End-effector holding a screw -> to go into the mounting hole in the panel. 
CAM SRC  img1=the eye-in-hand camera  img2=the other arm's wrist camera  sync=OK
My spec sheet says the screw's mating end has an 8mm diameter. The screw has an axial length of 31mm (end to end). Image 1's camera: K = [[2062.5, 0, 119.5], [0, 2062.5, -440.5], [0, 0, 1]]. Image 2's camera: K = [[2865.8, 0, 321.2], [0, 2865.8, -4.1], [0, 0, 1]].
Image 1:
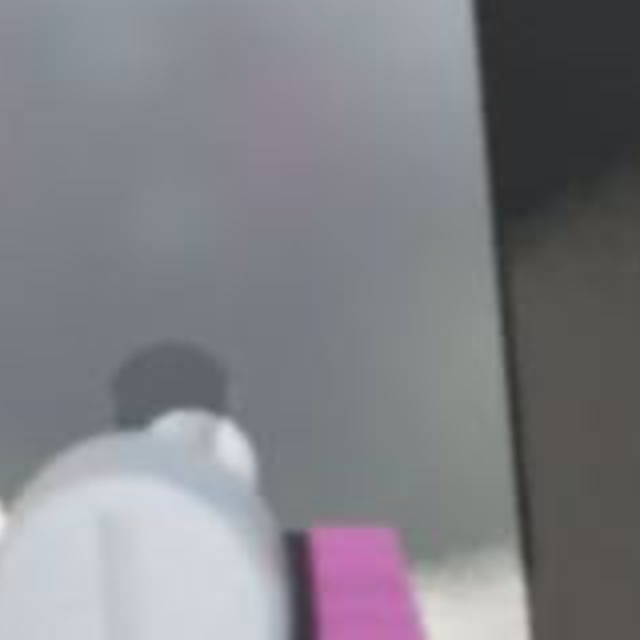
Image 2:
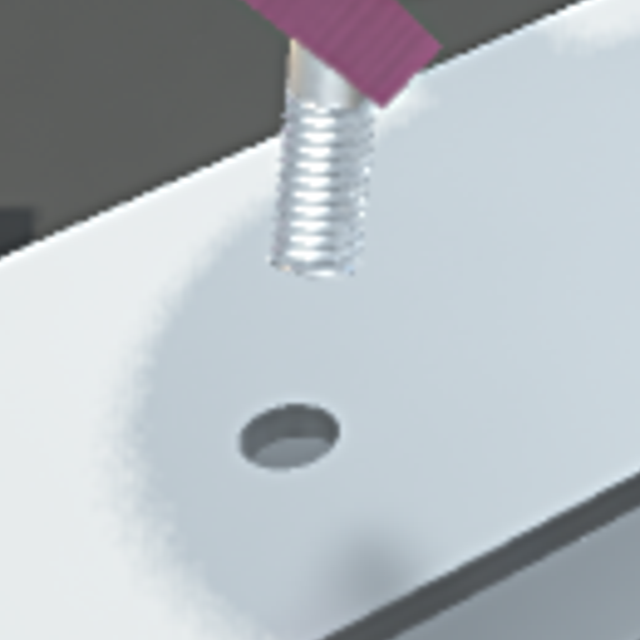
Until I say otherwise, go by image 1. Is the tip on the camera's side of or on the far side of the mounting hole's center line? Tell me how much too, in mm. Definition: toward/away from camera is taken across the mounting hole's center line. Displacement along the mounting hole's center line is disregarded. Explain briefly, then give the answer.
Image 1: tip at (193, 475), mounting hole at (171, 402)
Image 2: tip at (314, 263), mounting hole at (288, 436)
Let g be the gap along the axis, d the offset away from image 1's camera, and s the offset to the right in image 1
s ≈ 1.1 mm
In image 1 it looks 4.4 mm out along the axis: 0.5 g + 0.87 d - 0.01 s = 4.4
In image 2 it looks 13.8 mm out along the axis: 0.79 g - 0.24 d - 0.56 s = 13.8
Solving: g = 16.8 mm, d = -4.6 mm
=> 4.6 mm to the camera's side
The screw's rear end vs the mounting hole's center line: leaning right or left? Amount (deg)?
7 deg left
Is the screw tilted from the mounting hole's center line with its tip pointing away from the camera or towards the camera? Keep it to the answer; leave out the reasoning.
Away
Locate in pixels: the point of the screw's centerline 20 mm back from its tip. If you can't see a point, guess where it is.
(155, 563)
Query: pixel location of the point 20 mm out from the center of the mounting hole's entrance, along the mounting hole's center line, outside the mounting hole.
(184, 577)
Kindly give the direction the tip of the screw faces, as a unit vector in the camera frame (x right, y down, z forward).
[0.14, 0.20, 0.97]
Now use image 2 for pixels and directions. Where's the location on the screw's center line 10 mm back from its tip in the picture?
(326, 150)
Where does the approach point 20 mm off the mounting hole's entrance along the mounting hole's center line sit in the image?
(254, 247)
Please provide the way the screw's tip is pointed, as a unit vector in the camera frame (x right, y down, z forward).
[-0.10, 0.97, 0.23]
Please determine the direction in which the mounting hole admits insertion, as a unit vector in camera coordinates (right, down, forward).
[0.14, 0.86, 0.49]
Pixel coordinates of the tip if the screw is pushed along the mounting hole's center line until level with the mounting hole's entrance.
(340, 420)
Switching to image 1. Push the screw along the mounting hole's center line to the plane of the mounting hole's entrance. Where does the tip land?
(181, 339)
